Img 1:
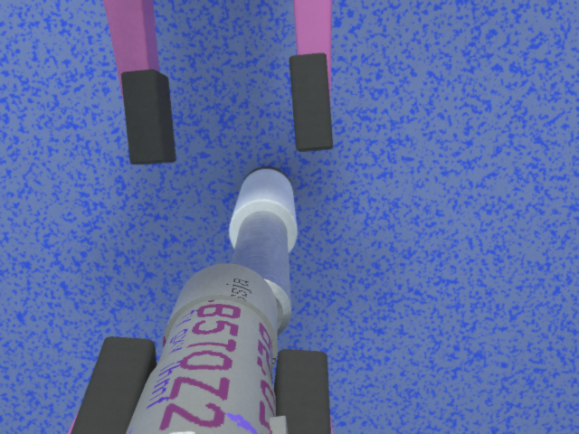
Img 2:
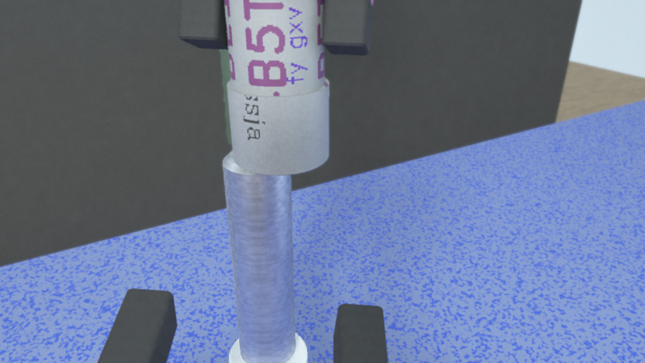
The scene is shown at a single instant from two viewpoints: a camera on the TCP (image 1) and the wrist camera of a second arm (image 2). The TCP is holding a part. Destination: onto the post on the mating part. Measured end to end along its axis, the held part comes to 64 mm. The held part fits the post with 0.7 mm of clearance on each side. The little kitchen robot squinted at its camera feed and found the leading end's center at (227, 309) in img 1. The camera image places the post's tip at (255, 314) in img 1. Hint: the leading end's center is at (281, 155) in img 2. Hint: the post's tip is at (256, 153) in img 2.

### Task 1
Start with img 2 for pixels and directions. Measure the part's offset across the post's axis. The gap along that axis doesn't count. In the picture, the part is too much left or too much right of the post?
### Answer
Too much right
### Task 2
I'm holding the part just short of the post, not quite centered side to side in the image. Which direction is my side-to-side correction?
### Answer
Leftward.
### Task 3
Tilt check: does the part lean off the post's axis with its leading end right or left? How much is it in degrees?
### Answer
0°
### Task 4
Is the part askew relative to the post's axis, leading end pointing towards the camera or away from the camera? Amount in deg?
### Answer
0°
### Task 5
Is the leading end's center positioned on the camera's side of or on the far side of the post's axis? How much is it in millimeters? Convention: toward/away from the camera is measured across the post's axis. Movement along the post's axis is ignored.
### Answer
Camera's side, 2.8 mm
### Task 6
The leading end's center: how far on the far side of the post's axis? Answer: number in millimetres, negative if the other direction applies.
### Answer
-2.8
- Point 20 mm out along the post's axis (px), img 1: (251, 356)
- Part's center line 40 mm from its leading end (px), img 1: (208, 411)
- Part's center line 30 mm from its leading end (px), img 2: (276, 31)
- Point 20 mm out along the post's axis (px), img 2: (251, 74)
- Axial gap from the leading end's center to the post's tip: 0.2 mm
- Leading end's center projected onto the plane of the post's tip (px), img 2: (281, 156)
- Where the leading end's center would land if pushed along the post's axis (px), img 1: (227, 309)
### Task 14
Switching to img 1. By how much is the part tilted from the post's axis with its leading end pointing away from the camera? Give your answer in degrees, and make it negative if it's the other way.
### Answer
0
